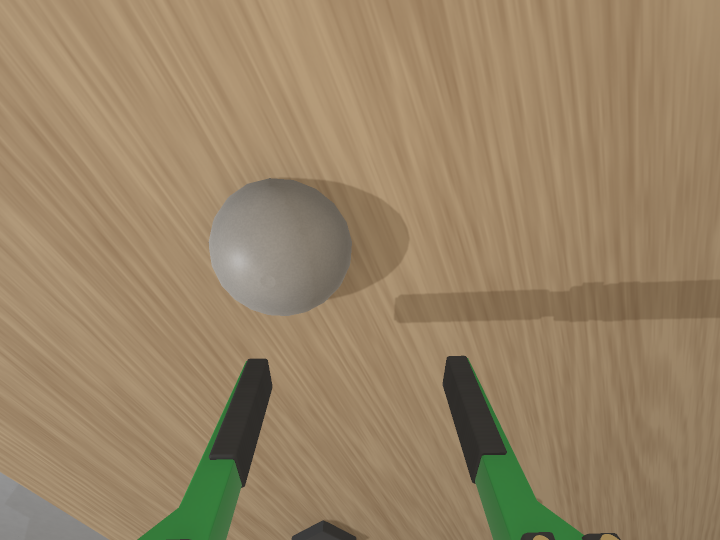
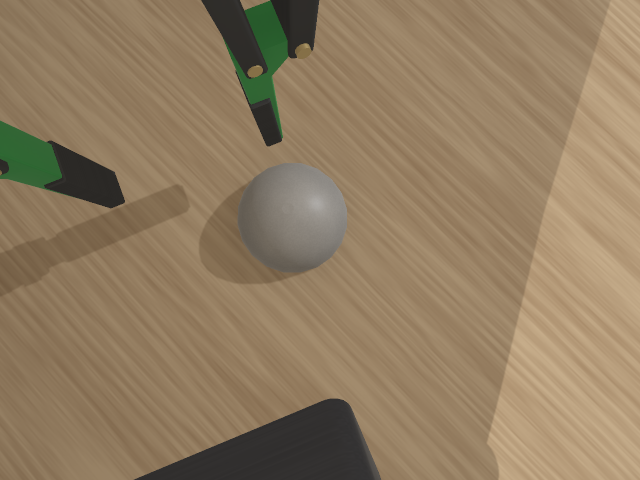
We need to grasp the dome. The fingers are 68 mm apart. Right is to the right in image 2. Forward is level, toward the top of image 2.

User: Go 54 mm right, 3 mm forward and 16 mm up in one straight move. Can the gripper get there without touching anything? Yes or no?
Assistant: Yes
